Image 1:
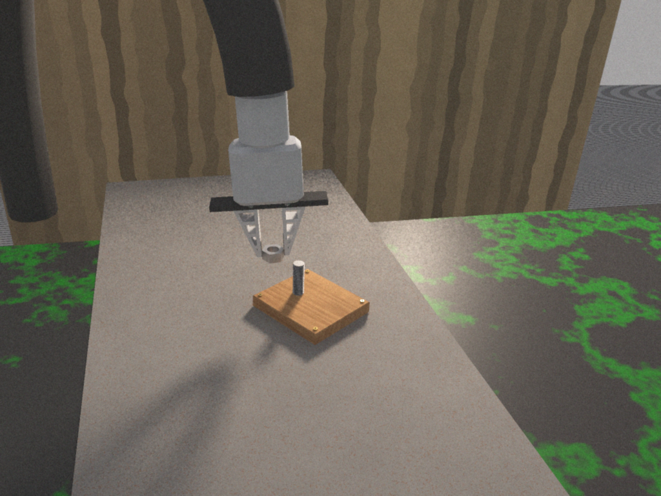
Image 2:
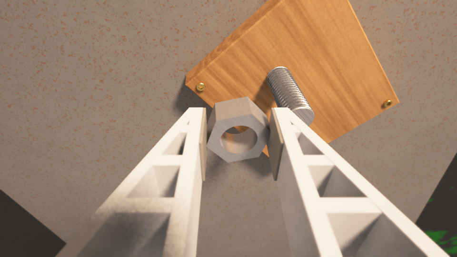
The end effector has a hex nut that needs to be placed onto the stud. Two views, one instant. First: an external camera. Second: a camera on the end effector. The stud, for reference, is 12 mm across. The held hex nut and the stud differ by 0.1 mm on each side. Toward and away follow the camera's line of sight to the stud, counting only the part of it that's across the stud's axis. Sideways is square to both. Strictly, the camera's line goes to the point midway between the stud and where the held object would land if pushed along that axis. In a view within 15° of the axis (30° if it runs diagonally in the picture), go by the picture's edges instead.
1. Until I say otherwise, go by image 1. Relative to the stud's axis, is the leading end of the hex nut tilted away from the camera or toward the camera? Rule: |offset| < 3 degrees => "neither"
neither
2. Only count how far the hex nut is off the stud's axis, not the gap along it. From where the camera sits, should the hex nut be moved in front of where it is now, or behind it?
in front
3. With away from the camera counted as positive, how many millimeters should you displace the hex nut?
-2.7 mm
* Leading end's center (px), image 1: (273, 258)
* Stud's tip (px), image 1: (298, 263)
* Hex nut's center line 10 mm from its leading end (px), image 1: (273, 249)
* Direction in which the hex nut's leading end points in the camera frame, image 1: [-0.04, 0.87, 0.48]
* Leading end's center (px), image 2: (235, 121)
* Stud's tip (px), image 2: (299, 119)
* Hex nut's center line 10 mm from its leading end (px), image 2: (238, 139)
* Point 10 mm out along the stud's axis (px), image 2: (308, 136)
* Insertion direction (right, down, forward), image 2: [-0.07, -0.63, 0.78]
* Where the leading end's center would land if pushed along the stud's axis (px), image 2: (234, 114)
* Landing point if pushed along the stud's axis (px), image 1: (273, 261)
